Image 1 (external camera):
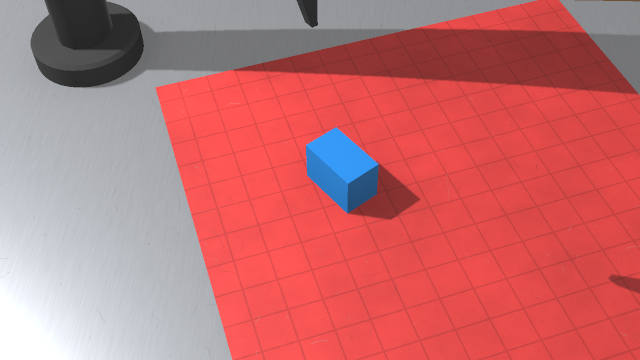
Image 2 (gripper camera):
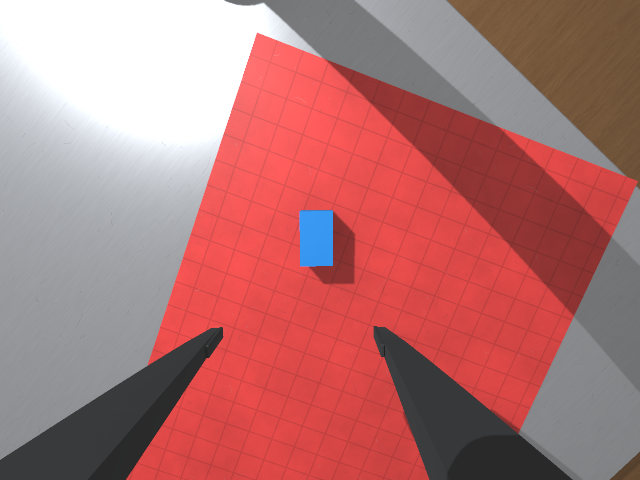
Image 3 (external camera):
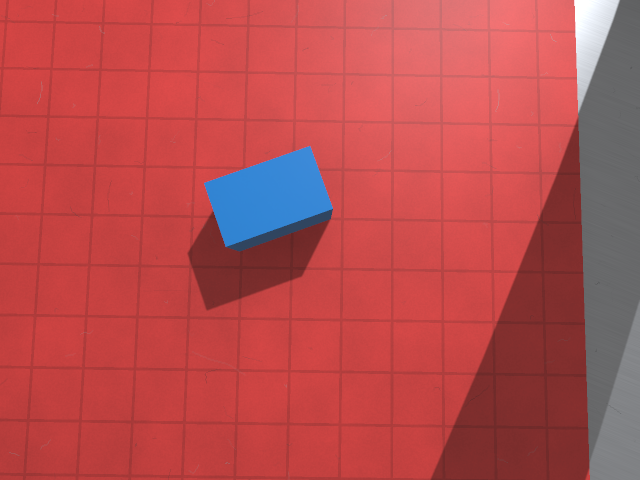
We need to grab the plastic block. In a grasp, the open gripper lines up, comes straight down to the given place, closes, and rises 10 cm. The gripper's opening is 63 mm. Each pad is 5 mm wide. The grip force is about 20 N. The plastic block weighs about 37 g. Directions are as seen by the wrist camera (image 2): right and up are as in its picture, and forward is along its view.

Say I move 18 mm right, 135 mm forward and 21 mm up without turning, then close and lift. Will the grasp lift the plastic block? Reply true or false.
false

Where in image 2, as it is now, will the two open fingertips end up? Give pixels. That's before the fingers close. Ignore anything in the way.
(292, 261) and (370, 260)

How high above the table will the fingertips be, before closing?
43 mm

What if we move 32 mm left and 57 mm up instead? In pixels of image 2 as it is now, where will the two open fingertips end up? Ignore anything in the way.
(147, 197) and (297, 196)

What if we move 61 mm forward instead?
(251, 305) and (357, 304)

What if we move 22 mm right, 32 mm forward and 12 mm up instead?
(284, 291) and (407, 290)

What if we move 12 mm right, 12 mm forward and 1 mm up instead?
(255, 322) and (395, 321)

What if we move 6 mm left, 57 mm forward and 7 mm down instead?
(239, 317) and (348, 317)

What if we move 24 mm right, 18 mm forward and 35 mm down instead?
(285, 396) and (418, 395)

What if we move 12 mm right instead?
(252, 332) and (402, 331)

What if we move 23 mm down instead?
(223, 387) and (373, 386)
